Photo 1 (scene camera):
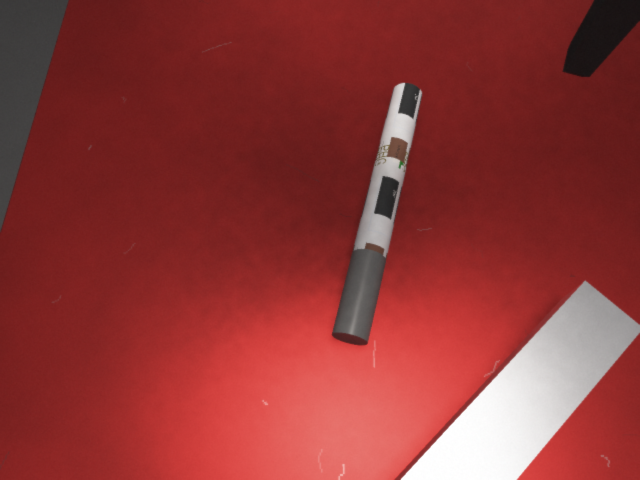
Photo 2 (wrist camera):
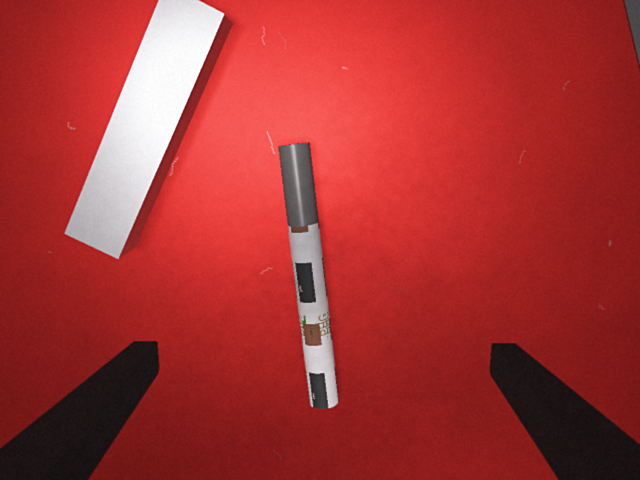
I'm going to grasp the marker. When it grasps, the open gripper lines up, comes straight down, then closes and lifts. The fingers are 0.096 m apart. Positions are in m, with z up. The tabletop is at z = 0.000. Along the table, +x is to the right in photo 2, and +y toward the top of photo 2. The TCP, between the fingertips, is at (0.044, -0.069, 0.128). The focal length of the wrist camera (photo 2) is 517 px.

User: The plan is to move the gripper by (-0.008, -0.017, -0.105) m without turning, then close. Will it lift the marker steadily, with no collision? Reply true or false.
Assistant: false

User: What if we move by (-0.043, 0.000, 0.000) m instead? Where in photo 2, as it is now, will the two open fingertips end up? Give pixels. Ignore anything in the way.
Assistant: (12, 354) and (342, 356)

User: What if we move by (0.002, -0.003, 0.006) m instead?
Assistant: (159, 374) and (502, 376)

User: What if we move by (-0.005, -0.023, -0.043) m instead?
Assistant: (184, 362) and (436, 364)
